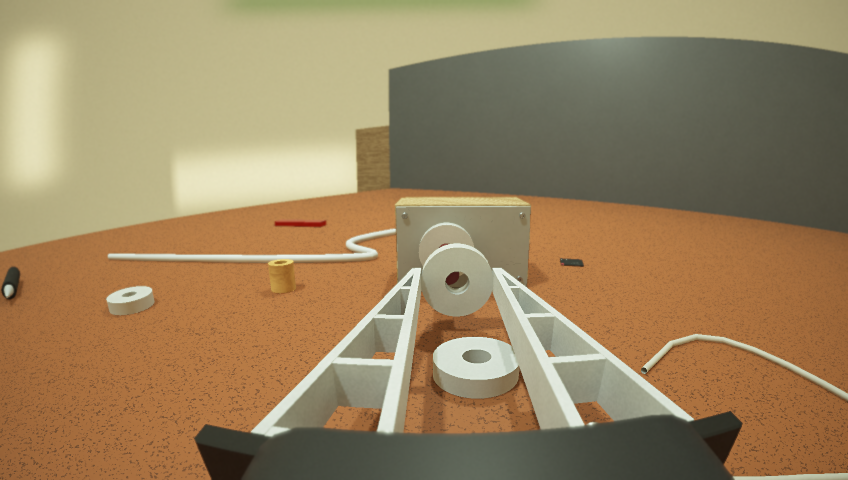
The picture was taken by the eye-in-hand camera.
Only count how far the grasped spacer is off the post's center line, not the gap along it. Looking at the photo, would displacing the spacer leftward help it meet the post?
Yes

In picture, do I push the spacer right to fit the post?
No

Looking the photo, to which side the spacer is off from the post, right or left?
Right

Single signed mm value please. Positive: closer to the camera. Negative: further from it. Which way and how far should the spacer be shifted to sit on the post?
1.3
